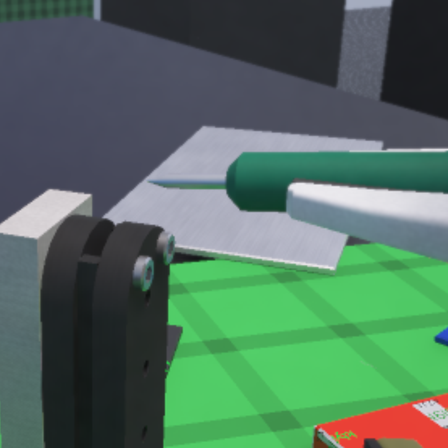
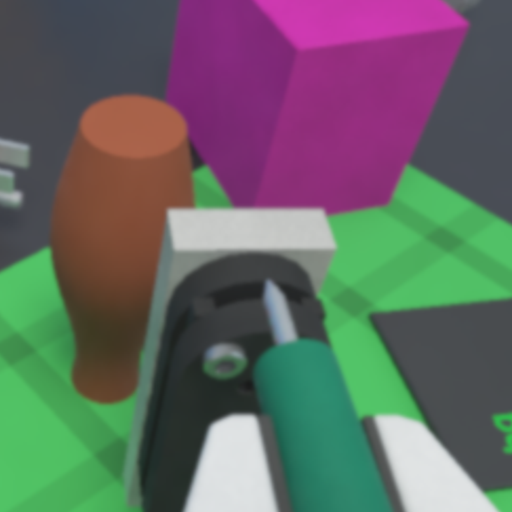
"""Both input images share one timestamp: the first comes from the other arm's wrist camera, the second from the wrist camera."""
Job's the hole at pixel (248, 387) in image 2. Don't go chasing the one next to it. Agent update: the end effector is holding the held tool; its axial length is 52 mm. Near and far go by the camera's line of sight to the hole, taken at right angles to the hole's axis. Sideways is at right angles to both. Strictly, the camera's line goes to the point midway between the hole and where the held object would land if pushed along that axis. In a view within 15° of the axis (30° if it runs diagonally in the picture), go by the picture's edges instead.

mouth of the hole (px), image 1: (147, 298)
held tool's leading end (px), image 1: (147, 180)
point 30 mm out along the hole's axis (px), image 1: (327, 330)
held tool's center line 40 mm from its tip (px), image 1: (416, 183)
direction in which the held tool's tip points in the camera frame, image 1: [-0.88, -0.04, 0.47]
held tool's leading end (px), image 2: (268, 281)
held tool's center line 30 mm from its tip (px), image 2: (326, 473)
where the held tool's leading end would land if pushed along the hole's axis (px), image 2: (268, 280)
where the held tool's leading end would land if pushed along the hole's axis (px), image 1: (146, 180)
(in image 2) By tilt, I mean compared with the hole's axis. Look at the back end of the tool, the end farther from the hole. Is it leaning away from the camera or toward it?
Toward it
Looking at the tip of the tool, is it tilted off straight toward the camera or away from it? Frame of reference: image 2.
Away
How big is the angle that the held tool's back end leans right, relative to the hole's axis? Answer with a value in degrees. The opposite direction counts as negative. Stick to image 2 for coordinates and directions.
+1.1
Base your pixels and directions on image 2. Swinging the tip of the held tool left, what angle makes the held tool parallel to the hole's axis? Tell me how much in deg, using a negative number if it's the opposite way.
-1.1
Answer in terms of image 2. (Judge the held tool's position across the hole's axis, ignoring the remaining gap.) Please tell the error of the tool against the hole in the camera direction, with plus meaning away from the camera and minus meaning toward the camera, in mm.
-22 mm
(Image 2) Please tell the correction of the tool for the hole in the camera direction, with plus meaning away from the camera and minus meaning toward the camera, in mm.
+22 mm
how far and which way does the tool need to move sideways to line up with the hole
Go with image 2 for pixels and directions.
6 mm left
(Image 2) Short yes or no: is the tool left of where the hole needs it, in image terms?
No
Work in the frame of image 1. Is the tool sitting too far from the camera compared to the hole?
No
